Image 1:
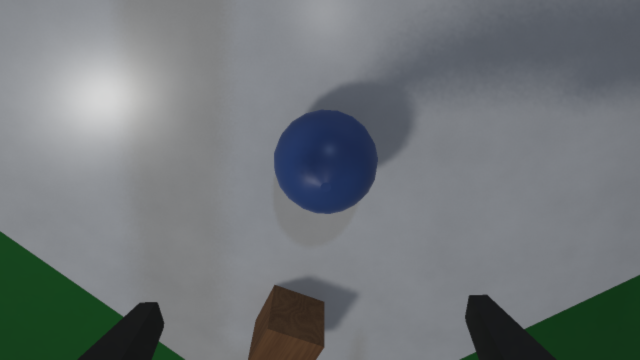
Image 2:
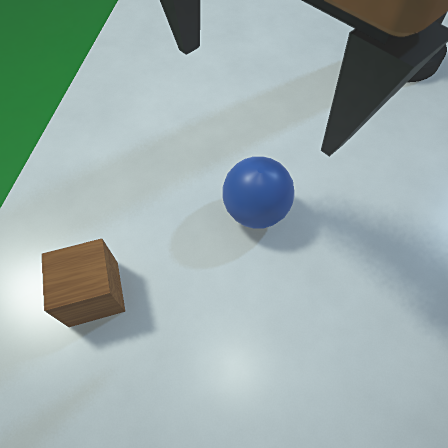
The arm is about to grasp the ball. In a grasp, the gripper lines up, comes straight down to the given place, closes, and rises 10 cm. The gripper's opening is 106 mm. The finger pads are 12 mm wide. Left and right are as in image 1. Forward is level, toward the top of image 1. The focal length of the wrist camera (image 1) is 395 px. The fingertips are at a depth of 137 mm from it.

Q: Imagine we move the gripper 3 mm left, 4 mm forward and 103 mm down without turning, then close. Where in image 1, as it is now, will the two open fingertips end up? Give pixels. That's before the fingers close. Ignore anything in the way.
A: (220, 169) and (405, 164)

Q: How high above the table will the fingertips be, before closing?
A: 26 mm

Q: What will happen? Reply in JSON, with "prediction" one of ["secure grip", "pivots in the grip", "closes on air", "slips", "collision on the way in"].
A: {"prediction": "secure grip"}
